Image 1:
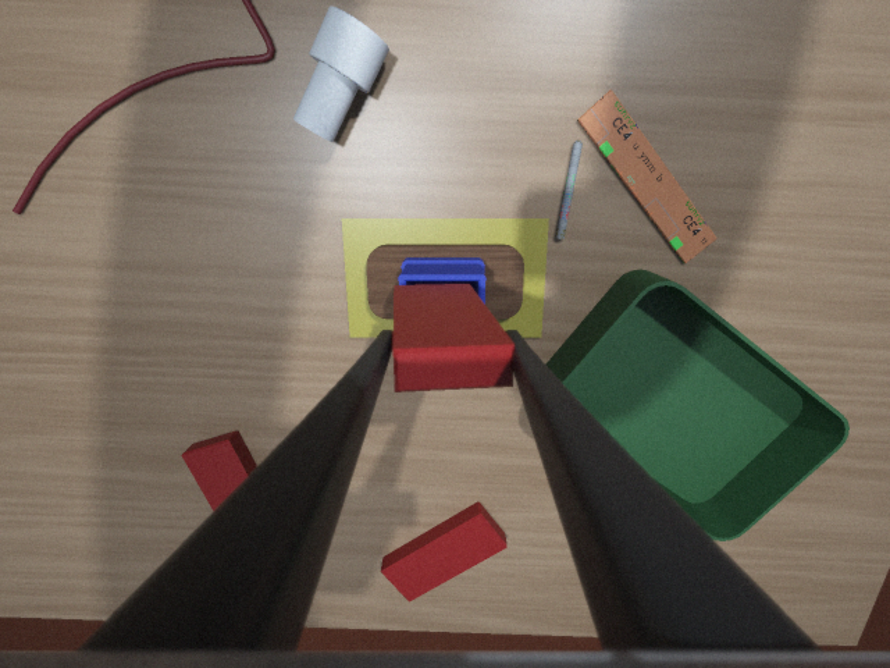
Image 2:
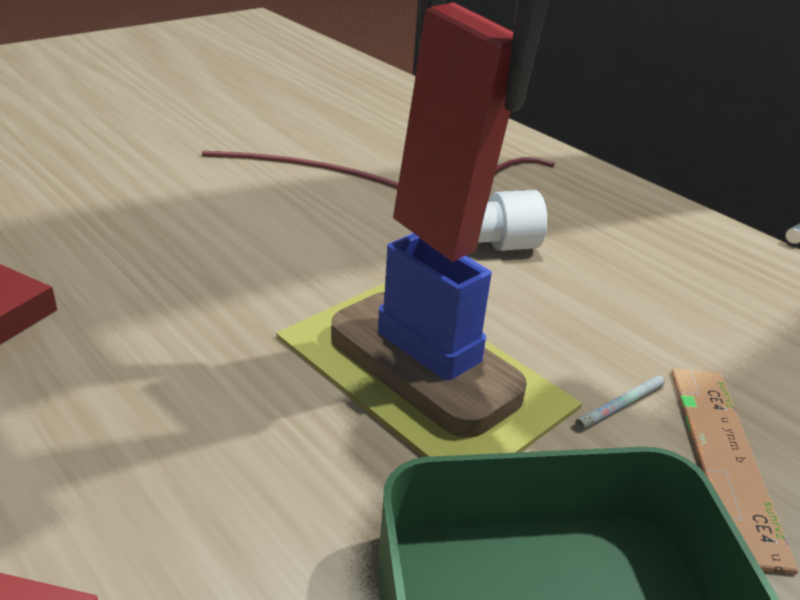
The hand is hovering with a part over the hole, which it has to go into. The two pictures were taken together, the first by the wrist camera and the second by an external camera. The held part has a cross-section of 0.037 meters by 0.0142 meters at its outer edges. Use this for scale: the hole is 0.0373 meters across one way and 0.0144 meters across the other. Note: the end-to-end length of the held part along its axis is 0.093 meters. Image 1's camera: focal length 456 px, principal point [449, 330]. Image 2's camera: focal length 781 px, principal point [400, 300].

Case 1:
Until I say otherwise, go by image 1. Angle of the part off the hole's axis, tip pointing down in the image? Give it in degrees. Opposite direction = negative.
0
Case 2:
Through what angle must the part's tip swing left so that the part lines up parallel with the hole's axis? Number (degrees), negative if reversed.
-6
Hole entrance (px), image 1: [442, 295]
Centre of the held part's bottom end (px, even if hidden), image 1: [432, 298]
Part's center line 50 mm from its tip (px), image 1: [441, 327]
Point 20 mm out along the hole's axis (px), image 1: [441, 305]
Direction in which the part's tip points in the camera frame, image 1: [-0.11, -0.30, 0.95]
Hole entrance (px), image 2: [438, 258]
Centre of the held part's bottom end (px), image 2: [433, 236]
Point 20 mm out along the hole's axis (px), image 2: [443, 217]
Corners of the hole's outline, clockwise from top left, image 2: [396, 245], [420, 235], [481, 271], [458, 282]
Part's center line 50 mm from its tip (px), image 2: [454, 131]
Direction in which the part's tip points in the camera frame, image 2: [-0.14, 0.76, 0.63]
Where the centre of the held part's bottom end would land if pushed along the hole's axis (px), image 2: [431, 252]
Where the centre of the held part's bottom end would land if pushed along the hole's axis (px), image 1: [432, 294]
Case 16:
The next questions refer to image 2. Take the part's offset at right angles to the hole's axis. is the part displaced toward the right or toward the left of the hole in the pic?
toward the left
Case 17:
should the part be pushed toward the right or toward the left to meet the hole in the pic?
toward the right
